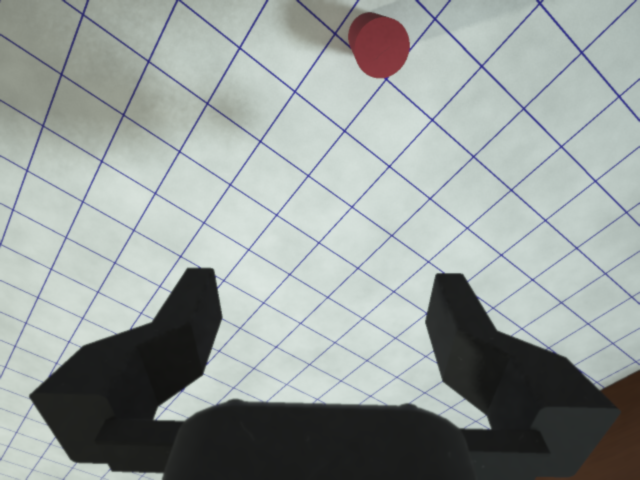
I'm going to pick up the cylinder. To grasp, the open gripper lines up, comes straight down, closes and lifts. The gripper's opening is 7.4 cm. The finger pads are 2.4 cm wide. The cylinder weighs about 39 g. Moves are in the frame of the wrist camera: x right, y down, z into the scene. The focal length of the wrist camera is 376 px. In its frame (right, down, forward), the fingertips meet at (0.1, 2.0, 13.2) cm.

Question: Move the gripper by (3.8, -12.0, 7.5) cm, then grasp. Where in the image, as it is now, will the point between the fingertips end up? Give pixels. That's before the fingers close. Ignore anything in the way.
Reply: (391, 58)

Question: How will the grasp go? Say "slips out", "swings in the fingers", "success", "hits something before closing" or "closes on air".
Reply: success
